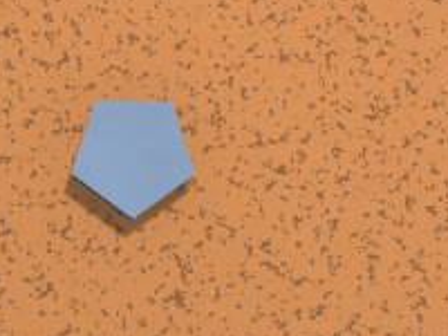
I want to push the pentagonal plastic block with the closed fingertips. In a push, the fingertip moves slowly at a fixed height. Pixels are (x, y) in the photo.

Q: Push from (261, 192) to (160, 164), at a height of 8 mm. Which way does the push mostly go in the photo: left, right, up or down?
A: left

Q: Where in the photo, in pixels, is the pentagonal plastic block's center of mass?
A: (132, 155)

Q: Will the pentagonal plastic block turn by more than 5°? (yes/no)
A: no
